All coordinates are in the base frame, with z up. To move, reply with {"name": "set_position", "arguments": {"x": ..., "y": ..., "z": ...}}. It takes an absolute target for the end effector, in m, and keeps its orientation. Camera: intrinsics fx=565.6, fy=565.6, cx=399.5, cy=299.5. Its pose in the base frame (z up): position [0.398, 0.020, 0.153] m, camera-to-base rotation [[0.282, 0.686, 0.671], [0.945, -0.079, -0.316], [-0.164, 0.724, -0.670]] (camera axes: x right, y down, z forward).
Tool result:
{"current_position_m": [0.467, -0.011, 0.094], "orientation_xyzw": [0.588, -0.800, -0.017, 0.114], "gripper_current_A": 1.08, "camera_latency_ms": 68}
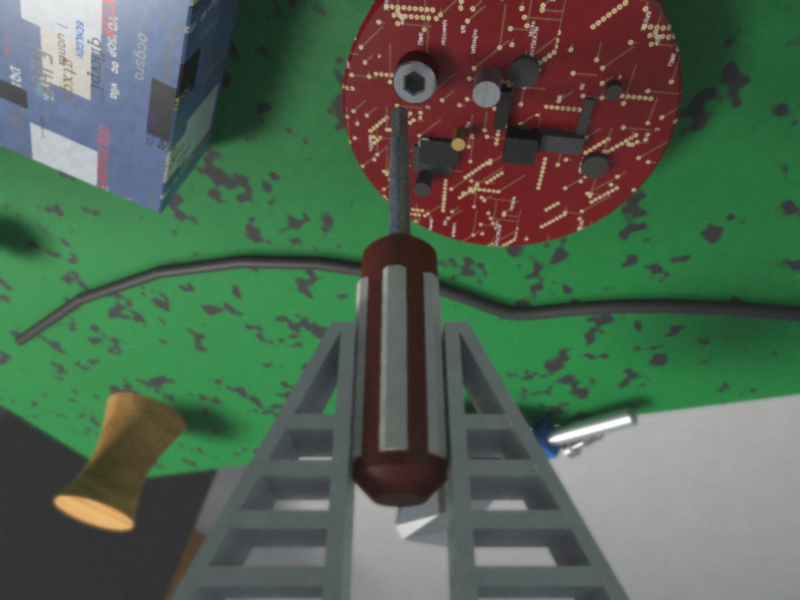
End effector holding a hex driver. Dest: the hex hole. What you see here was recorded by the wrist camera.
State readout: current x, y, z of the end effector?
[0.467, -0.011, 0.094]
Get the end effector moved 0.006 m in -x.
{"name": "set_position", "arguments": {"x": 0.461, "y": -0.011, "z": 0.094}}
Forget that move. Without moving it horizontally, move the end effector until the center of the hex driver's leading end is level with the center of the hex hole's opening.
{"name": "set_position", "arguments": {"x": 0.467, "y": -0.011, "z": 0.084}}
